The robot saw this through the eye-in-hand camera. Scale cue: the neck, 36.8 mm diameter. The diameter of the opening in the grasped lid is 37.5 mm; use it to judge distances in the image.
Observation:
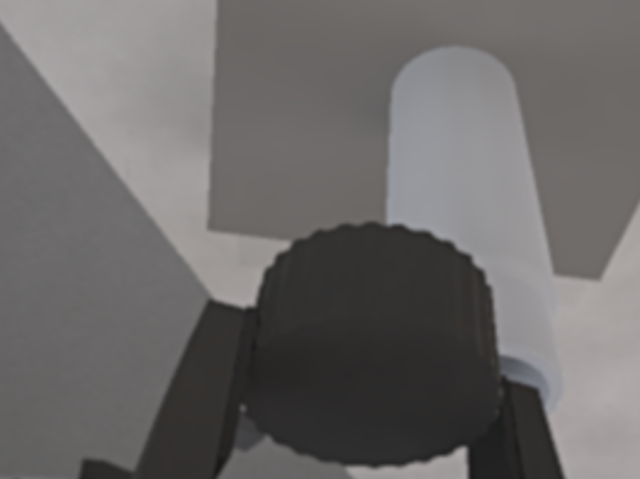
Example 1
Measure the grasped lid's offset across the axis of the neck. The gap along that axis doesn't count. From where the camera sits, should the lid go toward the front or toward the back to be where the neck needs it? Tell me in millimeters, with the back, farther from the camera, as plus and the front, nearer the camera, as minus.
+34.9 mm

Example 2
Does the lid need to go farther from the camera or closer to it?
Farther from the camera, by 34.9 mm.

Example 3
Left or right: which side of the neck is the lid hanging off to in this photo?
left

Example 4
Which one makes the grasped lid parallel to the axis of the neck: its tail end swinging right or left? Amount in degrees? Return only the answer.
right, 0.9°

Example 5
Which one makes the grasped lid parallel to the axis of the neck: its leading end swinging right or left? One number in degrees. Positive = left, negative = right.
0.9
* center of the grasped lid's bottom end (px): [376, 304]
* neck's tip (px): [477, 396]
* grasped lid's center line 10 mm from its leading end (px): [372, 353]

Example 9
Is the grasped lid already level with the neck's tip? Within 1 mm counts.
no
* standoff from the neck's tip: 3.3 mm
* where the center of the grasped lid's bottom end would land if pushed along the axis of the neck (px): [376, 289]
